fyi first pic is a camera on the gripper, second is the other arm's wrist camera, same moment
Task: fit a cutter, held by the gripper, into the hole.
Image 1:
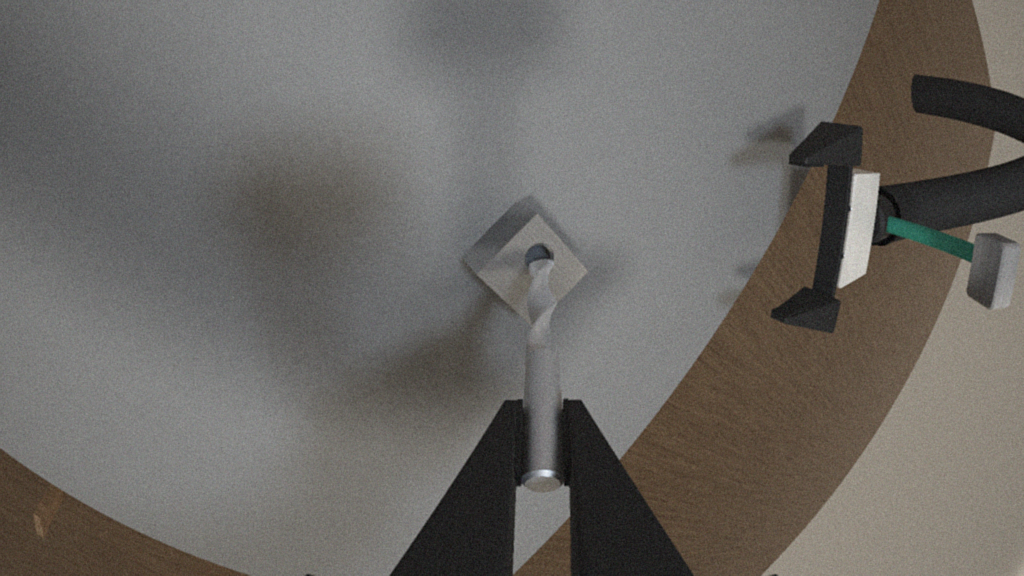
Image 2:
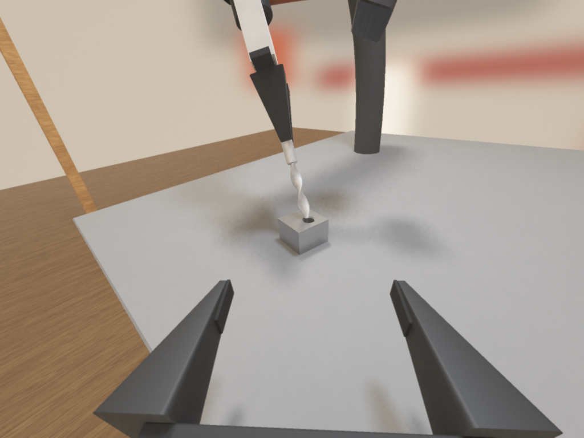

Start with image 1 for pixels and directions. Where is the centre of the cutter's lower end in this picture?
[541, 264]

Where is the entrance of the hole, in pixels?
[539, 258]

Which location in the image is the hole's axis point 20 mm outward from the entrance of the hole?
[556, 270]

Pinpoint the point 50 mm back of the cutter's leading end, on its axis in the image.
[542, 332]

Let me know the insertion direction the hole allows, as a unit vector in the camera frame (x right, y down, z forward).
[-0.32, -0.34, 0.88]

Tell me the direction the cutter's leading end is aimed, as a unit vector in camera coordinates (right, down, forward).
[0.05, -0.58, 0.81]

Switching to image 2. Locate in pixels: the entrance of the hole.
[308, 219]

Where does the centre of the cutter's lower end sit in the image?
[306, 217]

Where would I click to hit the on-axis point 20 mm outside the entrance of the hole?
[308, 204]

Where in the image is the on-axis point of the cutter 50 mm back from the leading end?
[295, 176]

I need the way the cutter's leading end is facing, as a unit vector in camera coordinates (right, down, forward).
[0.26, 0.96, 0.09]

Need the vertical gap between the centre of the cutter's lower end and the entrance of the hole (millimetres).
3 mm

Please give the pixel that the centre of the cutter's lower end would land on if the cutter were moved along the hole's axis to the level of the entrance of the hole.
[306, 219]

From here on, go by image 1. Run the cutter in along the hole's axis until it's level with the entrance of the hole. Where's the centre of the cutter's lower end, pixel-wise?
[539, 262]

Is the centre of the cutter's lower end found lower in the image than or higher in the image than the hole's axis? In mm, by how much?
lower, 2 mm

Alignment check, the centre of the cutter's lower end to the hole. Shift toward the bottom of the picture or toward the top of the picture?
up

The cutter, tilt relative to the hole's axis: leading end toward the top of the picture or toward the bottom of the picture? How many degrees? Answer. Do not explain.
up, 14.8°
